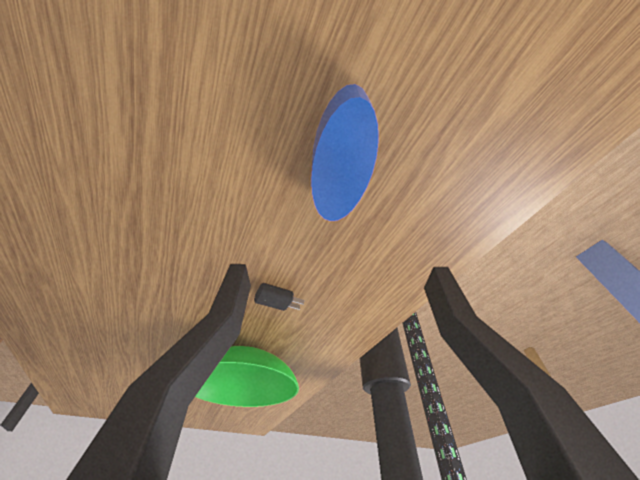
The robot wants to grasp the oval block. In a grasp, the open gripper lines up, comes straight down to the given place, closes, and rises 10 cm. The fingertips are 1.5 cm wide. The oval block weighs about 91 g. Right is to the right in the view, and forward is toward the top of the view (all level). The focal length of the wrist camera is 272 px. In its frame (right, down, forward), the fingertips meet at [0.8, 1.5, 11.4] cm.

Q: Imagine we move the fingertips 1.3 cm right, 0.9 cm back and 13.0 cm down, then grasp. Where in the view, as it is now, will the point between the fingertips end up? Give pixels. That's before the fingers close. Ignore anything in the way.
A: [345, 157]

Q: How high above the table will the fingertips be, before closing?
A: 0.6 cm

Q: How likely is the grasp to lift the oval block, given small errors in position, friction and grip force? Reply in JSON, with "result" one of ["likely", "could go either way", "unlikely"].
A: {"result": "likely"}

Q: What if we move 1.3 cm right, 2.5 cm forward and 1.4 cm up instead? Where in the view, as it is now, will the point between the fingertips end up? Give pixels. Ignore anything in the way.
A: [385, 260]

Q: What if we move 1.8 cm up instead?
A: [341, 314]

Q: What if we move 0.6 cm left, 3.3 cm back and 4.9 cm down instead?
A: [323, 250]

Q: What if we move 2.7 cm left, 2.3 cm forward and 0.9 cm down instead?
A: [270, 220]

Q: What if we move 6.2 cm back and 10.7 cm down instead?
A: [328, 227]

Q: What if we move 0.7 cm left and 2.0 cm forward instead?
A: [322, 242]

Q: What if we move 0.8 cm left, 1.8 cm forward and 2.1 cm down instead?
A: [320, 212]

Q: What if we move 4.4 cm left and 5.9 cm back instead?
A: [256, 344]
